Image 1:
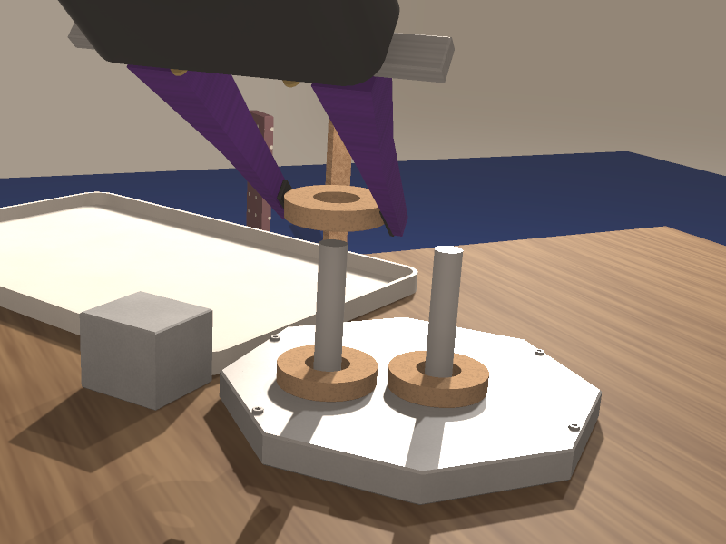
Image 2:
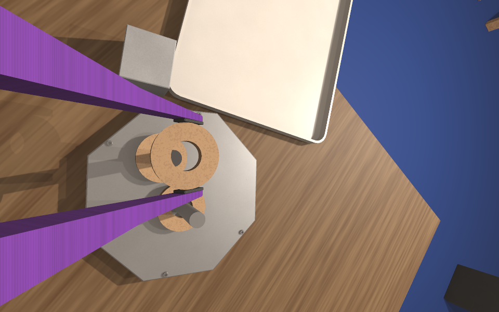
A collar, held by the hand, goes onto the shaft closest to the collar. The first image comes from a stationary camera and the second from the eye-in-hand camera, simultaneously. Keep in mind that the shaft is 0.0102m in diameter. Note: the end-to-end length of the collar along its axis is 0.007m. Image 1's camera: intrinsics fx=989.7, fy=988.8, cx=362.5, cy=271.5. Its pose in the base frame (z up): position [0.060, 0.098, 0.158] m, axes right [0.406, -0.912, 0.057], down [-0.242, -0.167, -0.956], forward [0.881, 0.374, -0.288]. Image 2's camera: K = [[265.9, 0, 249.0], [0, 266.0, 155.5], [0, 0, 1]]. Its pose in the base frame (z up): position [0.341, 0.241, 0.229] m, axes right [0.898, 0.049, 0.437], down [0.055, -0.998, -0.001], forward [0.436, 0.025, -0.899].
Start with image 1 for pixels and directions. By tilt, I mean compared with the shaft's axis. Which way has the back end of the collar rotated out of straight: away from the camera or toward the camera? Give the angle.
Toward the camera, 2°
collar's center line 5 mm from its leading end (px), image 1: (336, 203)
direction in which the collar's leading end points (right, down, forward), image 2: [-0.41, 0.00, 0.91]
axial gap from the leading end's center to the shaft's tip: 8.3 mm
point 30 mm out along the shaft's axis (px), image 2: (184, 158)

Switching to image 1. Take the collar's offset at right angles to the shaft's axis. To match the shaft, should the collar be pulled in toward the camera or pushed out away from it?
Pulled in
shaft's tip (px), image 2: (173, 158)
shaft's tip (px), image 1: (333, 243)
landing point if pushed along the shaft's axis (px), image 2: (181, 156)
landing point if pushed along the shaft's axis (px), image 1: (334, 239)
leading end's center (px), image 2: (184, 156)
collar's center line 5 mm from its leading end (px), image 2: (185, 155)
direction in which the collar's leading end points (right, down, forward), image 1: [-0.04, 0.95, 0.32]
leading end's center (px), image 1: (335, 217)
